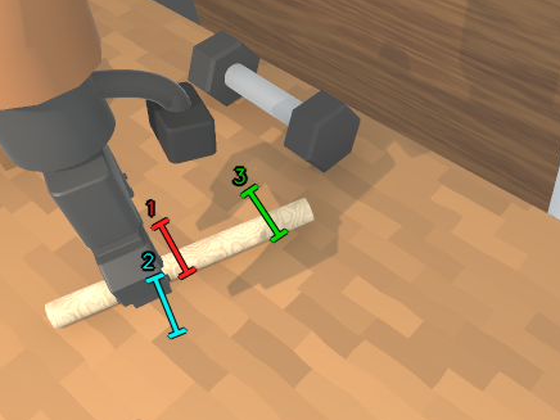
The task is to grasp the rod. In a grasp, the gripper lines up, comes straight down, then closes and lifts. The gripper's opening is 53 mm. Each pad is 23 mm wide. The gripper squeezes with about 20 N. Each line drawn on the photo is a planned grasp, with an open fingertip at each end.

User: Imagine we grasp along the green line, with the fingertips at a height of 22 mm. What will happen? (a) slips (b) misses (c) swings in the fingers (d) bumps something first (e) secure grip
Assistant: b
